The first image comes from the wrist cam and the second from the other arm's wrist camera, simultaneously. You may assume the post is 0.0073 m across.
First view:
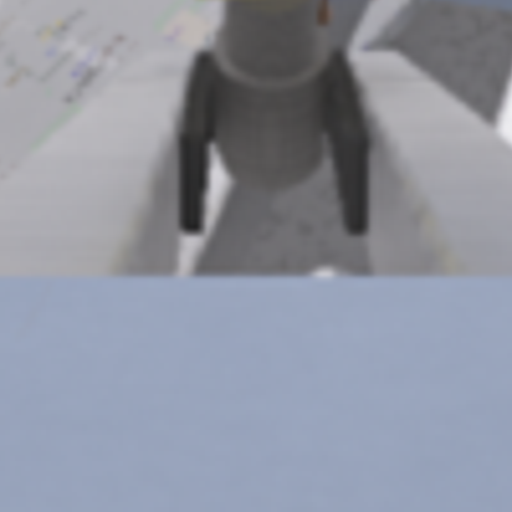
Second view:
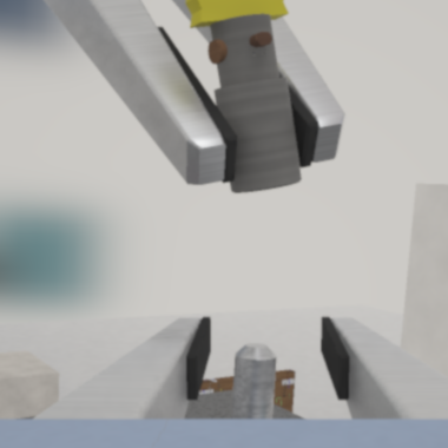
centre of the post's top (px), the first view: [323, 284]
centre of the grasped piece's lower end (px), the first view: [270, 148]
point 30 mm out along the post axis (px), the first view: [264, 134]
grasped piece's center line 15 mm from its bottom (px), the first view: [271, 56]
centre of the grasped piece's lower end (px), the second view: [266, 186]
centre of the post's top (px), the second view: [256, 345]
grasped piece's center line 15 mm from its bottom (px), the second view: [251, 95]
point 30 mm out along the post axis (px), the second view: [267, 171]
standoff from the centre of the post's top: 27.4 mm
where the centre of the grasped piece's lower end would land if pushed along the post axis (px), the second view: [256, 345]
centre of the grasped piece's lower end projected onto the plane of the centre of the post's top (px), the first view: [324, 284]
